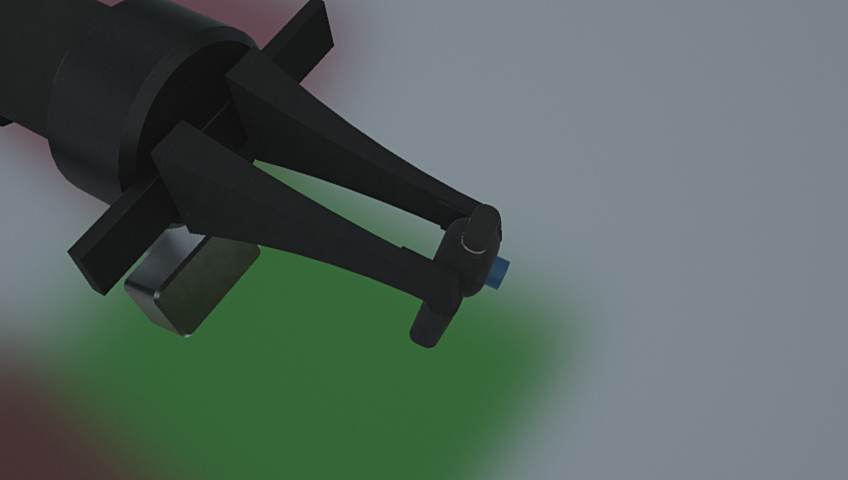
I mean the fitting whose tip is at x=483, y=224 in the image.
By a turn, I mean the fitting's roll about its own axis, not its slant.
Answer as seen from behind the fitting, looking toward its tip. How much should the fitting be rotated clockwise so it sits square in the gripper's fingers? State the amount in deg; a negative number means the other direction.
-11
